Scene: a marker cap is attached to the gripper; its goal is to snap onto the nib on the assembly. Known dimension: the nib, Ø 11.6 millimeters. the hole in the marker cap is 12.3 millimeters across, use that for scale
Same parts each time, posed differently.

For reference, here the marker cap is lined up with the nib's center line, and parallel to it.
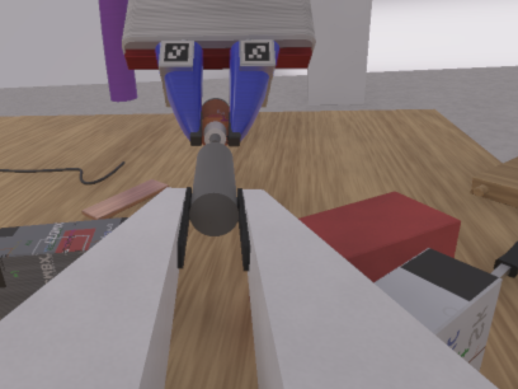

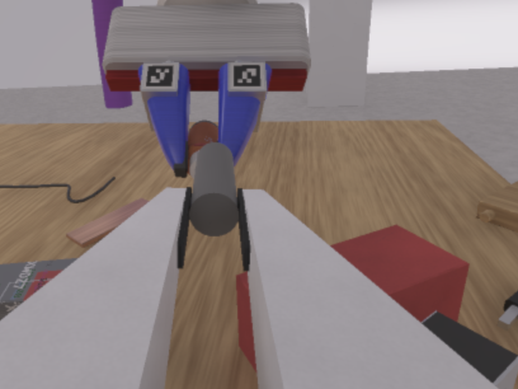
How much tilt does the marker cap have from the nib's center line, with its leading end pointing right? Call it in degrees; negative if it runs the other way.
0.0
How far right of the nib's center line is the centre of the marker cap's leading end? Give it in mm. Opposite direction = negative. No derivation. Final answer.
+6
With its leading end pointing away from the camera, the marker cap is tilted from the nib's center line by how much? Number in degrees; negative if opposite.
0.0
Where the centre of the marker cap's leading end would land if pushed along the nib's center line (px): [214, 158]
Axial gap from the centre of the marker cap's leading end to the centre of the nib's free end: 0 mm

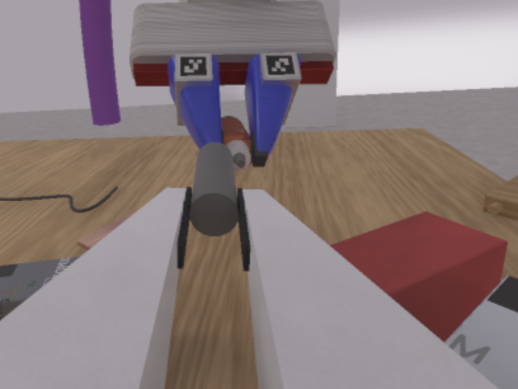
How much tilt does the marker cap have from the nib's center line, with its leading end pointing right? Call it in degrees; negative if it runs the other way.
+4.9
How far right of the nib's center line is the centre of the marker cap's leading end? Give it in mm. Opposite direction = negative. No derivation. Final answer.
-10
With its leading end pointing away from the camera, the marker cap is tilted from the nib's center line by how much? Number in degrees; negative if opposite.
-2.1
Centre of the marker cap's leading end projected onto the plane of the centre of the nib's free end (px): [214, 157]
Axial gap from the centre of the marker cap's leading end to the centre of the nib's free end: 2 mm

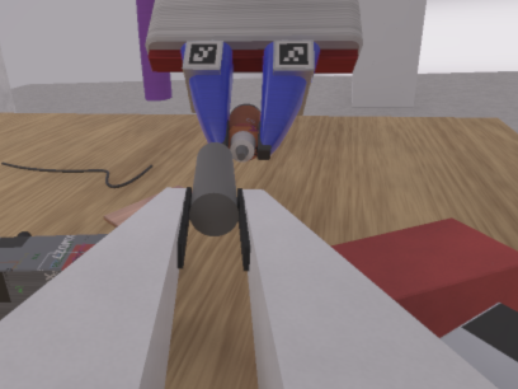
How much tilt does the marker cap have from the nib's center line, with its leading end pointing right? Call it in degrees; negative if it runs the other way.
-5.7
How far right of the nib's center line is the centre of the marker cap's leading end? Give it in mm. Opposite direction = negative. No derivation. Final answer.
-11
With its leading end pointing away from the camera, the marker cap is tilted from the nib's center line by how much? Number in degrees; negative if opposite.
+1.1
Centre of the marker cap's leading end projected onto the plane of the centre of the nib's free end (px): [215, 157]
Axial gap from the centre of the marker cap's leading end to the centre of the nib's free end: 2 mm

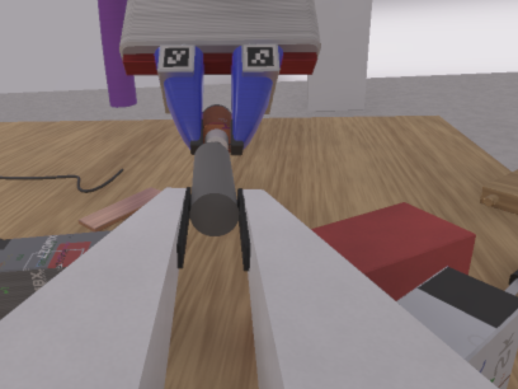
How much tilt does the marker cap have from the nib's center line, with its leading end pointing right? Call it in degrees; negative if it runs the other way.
-1.6
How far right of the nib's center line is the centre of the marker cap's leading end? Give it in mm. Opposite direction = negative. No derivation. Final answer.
-2
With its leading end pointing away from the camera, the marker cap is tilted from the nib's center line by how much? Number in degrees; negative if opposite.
-1.0
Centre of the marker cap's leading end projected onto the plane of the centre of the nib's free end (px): [212, 150]
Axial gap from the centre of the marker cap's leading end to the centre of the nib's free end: 11 mm

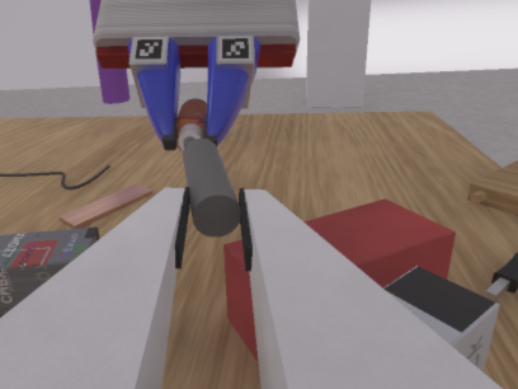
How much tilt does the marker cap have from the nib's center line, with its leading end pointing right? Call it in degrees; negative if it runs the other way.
-8.7
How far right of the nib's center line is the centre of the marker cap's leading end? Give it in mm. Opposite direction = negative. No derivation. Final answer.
+5
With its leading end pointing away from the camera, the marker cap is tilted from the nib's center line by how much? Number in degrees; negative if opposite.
-2.0
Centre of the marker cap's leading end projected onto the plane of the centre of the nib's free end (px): [201, 150]
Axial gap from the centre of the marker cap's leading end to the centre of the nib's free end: 6 mm

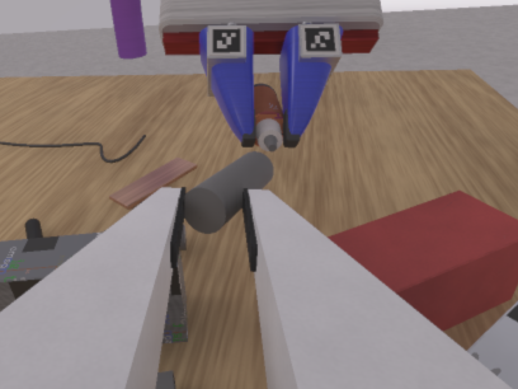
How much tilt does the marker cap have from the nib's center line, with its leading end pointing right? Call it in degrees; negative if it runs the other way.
+20.7
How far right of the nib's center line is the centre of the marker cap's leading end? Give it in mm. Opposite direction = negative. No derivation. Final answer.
-8
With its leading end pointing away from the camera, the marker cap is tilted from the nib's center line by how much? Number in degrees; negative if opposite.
+18.8
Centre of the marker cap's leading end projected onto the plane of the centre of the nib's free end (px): [254, 158]
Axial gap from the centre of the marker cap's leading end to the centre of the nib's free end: 9 mm
